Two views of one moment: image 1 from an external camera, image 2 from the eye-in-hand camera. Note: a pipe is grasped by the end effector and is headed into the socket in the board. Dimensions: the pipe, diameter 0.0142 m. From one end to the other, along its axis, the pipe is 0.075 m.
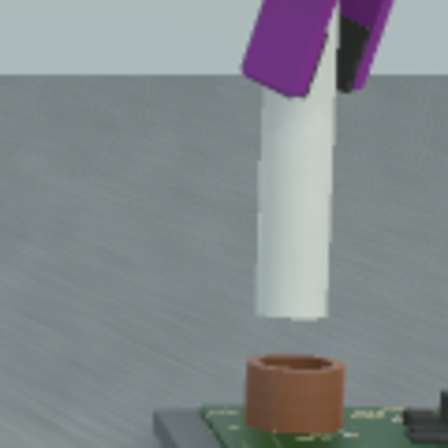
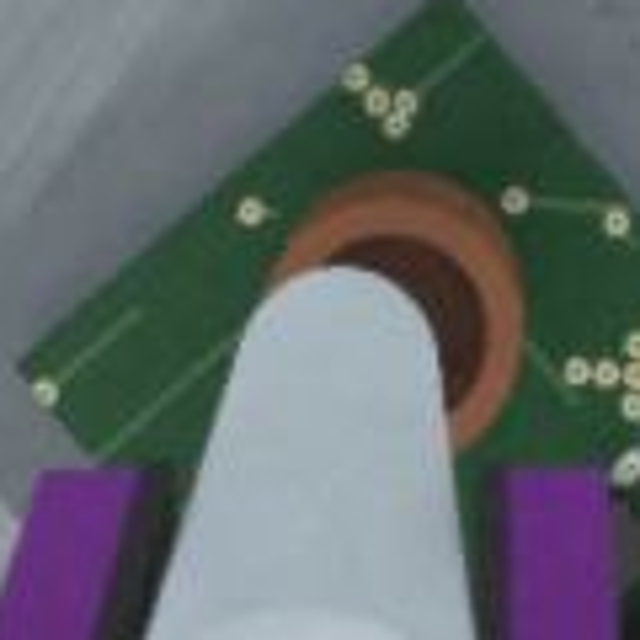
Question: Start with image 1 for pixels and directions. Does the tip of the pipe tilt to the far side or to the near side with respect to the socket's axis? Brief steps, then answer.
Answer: If it were straight, the pipe would be seen about 81° from end-on
It's seen about 86° from end-on
Its back end leans 86 - 81 = 5° to the far side, so its tip points to the near side
Answer: near side
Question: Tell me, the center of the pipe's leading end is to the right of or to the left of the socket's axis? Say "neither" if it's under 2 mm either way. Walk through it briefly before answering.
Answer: Tip at (290, 315), socket at (295, 362)
Gap along the axis ≈ 9.9 mm
Pushed straight in, it lands at (288, 364)
Its miss has a component of 7.7 px left
Scale that way ≈ 5.03 px/mm
Offset = 7.7 / 5.03 = 1.5 mm
Answer: neither
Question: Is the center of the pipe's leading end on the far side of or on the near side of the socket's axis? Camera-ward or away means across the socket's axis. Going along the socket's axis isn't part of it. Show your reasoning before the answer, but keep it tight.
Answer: Image 1: tip at (290, 315), socket at (295, 362)
Image 2: tip at (337, 371), socket at (389, 334)
Let g be the gap along the axis, d the offset away from image 1's camera, and s the offset to the right in image 1
s ≈ -1.5 mm
In image 1 it looks 9.2 mm out along the axis: 0.98 g + 0.18 d = 9.2
In image 2 it looks 3.2 mm out along the axis: 0.25 g - 0.68 d + 0.69 s = 3.2
Solving: g = 9.9 mm, d = -2.6 mm
Answer: near side
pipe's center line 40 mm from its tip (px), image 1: (298, 112)
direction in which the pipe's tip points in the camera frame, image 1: [-0.03, 0.99, 0.11]
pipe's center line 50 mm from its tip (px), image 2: (316, 597)
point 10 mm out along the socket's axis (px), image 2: (380, 370)
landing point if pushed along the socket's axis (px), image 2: (348, 335)
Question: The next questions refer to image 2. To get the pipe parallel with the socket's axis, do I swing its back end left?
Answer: yes
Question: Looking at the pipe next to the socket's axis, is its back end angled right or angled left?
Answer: right
